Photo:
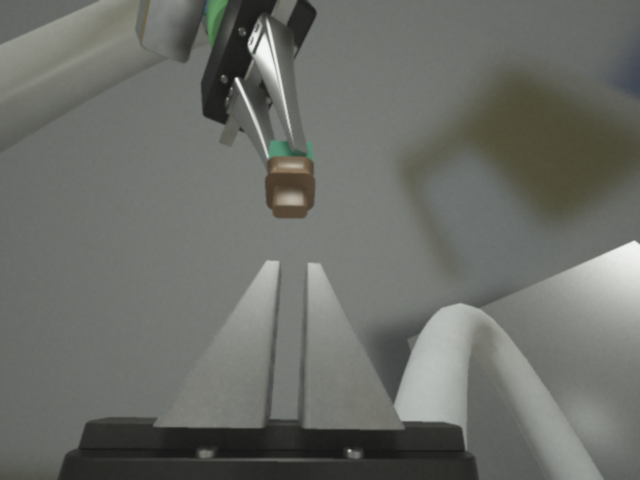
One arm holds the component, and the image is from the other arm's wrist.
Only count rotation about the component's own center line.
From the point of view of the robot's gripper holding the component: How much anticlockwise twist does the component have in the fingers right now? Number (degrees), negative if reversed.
-28
